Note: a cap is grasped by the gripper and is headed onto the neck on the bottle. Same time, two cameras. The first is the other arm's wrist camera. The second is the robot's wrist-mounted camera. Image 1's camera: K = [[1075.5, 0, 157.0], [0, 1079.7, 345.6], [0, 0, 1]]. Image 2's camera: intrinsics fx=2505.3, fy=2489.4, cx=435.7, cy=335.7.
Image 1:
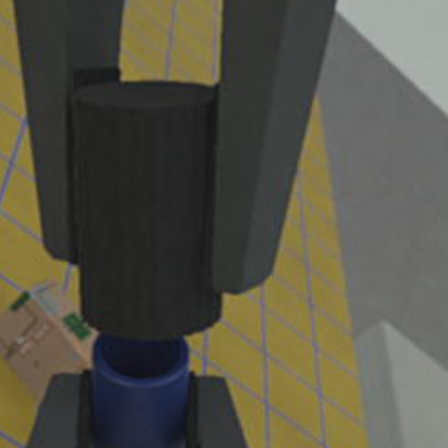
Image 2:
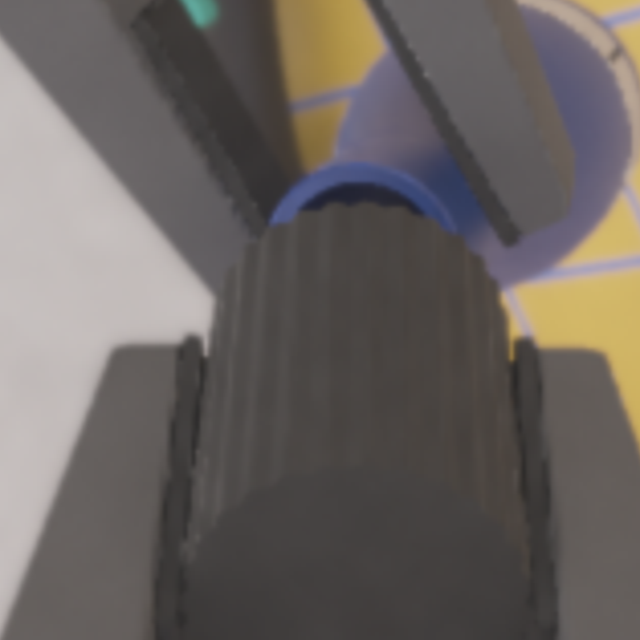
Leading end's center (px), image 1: (151, 312)
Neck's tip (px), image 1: (140, 350)
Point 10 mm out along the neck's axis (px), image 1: (143, 295)
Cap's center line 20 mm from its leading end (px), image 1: (150, 170)
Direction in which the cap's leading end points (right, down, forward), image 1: [0.01, 0.92, 0.40]
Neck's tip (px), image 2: (362, 263)
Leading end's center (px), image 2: (359, 332)
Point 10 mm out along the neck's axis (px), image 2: (327, 296)
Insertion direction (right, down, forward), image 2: [0.19, -0.24, 0.95]
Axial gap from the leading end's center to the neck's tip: 0.36 cm
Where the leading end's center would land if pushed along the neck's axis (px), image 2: (371, 320)
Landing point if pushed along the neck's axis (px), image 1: (150, 331)

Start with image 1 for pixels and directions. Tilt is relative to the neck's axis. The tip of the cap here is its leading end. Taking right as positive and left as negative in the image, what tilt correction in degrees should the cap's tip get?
-3°

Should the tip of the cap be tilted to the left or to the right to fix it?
The tip should be tilted to the left.

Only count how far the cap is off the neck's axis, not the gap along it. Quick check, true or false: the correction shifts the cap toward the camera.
True

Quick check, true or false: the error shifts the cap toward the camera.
False

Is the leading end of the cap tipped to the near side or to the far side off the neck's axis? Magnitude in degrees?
21° to the near side

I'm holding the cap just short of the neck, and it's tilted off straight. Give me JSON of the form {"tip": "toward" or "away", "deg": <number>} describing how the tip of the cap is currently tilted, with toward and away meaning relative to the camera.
{"tip": "toward", "deg": 21}

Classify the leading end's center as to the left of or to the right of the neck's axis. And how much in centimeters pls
0.12 cm right
